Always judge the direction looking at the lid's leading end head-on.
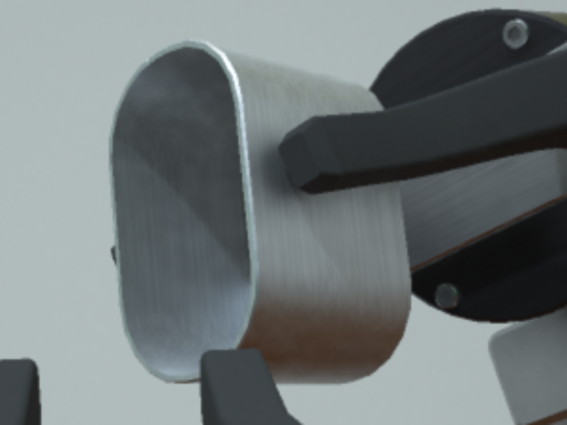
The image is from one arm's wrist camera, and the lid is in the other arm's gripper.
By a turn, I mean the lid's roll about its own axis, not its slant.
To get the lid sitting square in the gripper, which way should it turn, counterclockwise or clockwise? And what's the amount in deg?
11° counterclockwise
